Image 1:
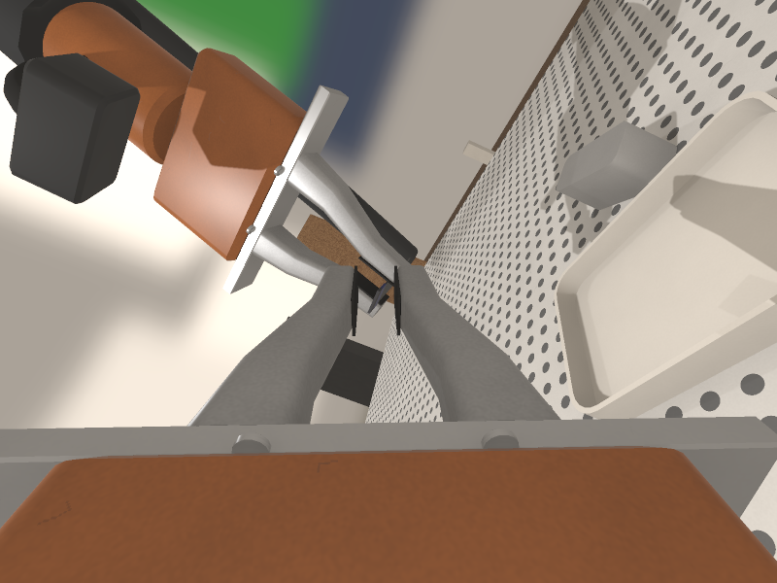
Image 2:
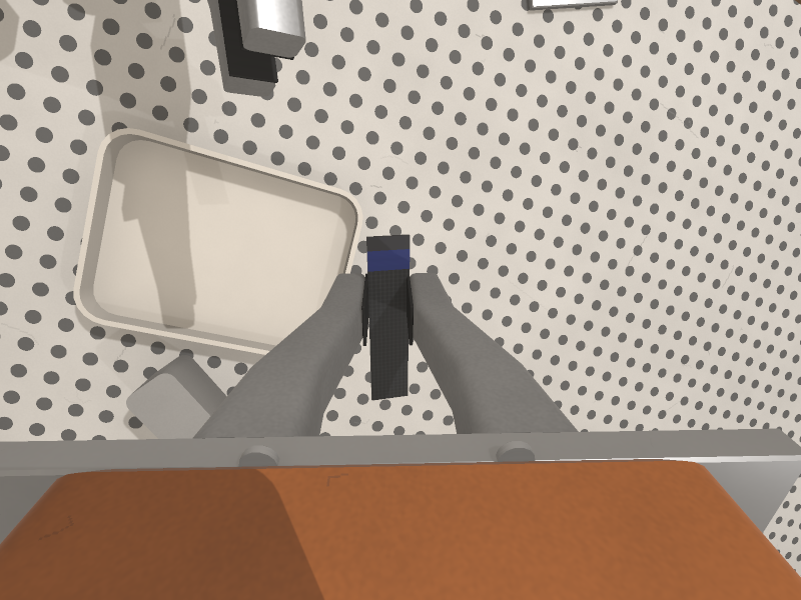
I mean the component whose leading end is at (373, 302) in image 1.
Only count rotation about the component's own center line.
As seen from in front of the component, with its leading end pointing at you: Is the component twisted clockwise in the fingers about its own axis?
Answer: No
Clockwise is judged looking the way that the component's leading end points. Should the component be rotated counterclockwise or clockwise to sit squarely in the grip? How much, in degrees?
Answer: Counterclockwise, 11 degrees
